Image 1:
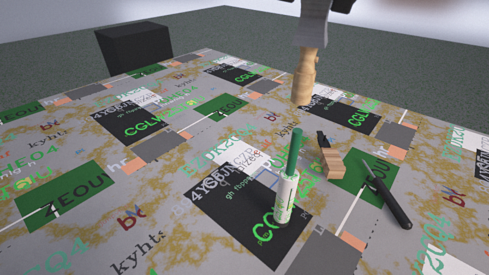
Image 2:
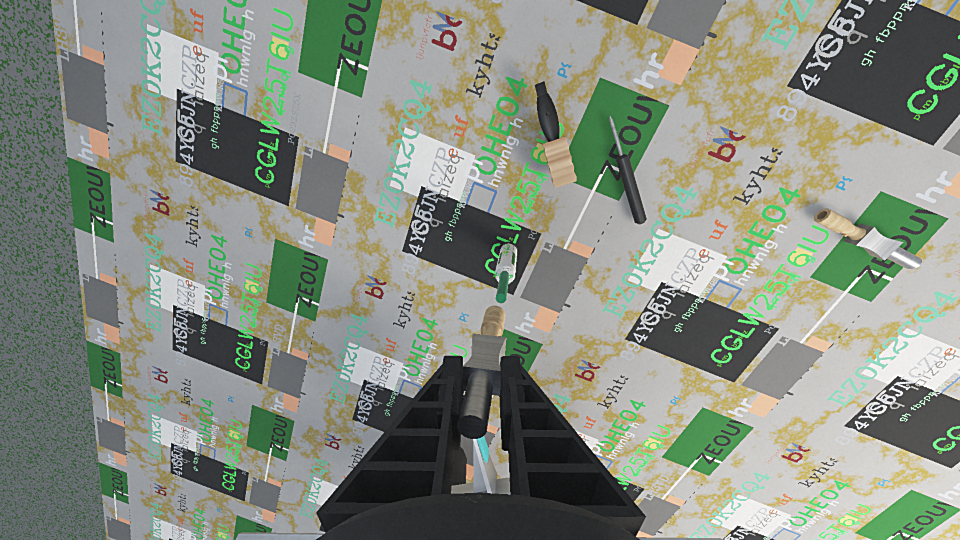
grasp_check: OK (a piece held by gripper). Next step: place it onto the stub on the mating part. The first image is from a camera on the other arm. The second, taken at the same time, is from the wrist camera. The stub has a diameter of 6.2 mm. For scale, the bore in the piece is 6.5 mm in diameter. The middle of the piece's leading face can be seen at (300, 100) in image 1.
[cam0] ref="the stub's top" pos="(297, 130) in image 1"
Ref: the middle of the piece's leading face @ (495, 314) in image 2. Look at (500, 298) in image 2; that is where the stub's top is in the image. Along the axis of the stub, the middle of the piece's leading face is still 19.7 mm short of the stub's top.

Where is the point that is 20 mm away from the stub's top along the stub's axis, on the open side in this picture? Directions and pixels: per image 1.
(303, 100)
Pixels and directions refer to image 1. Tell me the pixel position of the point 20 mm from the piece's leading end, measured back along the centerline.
(306, 64)
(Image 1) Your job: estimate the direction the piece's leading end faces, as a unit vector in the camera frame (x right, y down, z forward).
[0.00, 0.79, 0.62]
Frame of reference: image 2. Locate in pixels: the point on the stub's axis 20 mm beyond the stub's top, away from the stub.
(498, 314)
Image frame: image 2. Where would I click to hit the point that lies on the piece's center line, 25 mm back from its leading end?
(489, 340)
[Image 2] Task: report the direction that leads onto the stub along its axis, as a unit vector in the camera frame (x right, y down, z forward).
[0.13, -0.35, 0.93]
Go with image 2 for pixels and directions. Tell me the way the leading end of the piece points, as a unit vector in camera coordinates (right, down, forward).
[0.14, -0.35, 0.93]
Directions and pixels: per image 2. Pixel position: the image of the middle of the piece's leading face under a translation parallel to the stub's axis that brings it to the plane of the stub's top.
(498, 298)
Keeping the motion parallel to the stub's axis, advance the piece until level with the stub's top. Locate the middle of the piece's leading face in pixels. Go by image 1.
(294, 130)
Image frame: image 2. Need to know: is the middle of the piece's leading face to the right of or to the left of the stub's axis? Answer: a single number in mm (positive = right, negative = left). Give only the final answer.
-1.6
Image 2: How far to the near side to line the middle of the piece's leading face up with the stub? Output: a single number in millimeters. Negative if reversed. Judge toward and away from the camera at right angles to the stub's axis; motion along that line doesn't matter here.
0.3
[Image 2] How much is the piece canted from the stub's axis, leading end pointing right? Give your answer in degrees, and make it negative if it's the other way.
1
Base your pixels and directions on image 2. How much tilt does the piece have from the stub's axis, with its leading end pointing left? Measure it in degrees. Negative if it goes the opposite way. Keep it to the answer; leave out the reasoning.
-1
